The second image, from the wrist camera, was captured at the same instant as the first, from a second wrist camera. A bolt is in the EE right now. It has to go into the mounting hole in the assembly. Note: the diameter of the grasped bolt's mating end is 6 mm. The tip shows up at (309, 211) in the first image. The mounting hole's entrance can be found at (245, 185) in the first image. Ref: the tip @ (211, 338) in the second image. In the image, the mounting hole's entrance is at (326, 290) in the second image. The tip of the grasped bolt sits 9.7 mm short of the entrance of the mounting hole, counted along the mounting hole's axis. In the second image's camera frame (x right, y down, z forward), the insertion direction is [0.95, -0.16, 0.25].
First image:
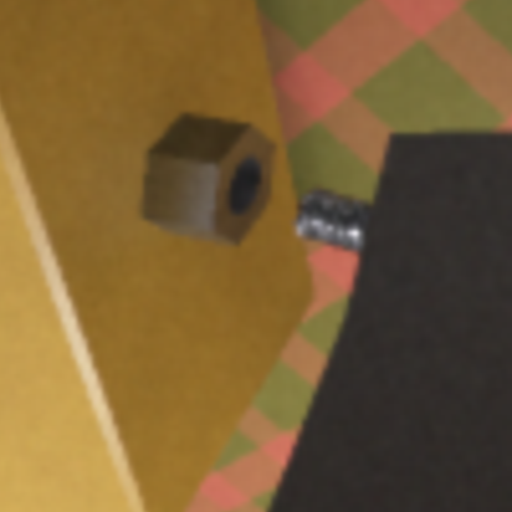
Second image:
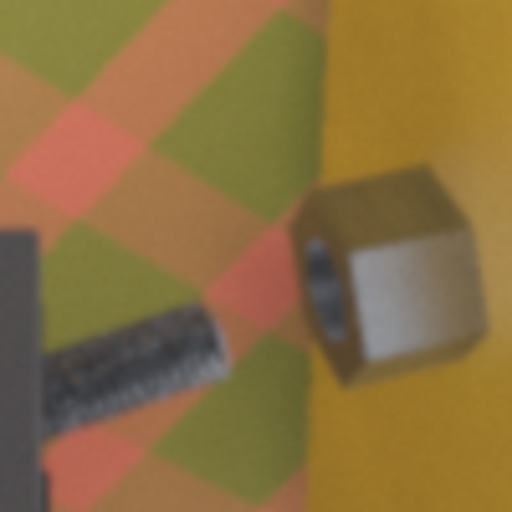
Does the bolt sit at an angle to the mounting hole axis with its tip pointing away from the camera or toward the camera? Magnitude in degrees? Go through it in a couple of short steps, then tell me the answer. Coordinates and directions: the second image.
If it were straight, the bolt would be seen about 75° from end-on
It's seen about 71° from end-on
Its back end leans 75 - 71 = 4° toward the camera, so its tip points away from the camera
So: 4° away

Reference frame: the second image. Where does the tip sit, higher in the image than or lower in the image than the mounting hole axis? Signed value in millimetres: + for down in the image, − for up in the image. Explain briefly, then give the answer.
Tip at (211, 338), mounting hole at (326, 290)
Gap along the axis ≈ 9.7 mm
Pushed straight in, it lands at (337, 308)
Its miss has a component of 20.4 px down in the image
Scale that way ≈ 14.29 px/mm
Offset = 20.4 / 14.29 = 1.4 mm
So: +1.4

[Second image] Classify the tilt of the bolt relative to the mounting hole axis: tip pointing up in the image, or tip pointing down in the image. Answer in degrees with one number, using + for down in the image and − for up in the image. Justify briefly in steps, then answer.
Tip at (211, 338)
10 mm back along its center line: (81, 384)
If it were straight, that would be at (75, 371)
The difference has a component of 14.8 px down in the image
At about 15.0 px/mm, that's 14.8 / 15.0 = 1.0 mm
Its back end leans asin(1.0 / 10) = 6° that way, so its tip points up in the image
So: -6

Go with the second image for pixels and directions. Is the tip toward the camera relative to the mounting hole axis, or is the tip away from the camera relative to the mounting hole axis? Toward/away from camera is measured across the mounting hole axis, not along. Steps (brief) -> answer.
The second image: tip at (211, 338), mounting hole at (326, 290)
The first image: tip at (309, 211), mounting hole at (245, 185)
Let g be the gap along the axis, d the offset away from the second image's camera, and s the offset downward in the second image
s ≈ 1.4 mm
In the second image it looks 8.7 mm out along the axis: 0.95 g + 0.31 d = 8.7
In the first image it looks 1.6 mm across the axis (down is positive): -1.0 d + 0.05 s = 1.6
Solving: g = 9.7 mm, d = -1.5 mm
So: Toward
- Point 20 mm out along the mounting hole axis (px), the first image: (398, 213)
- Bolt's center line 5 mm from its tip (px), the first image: (346, 222)
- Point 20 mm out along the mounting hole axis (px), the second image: (61, 352)
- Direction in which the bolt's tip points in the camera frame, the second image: [0.91, -0.23, 0.34]
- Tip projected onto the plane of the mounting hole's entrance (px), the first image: (236, 198)

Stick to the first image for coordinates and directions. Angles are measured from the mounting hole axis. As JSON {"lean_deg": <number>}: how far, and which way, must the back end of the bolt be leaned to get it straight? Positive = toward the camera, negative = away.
{"lean_deg": -5}

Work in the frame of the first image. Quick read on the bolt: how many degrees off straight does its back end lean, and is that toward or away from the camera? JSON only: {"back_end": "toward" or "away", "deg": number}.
{"back_end": "toward", "deg": 5}

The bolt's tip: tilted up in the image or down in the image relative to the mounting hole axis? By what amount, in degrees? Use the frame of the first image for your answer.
5° up
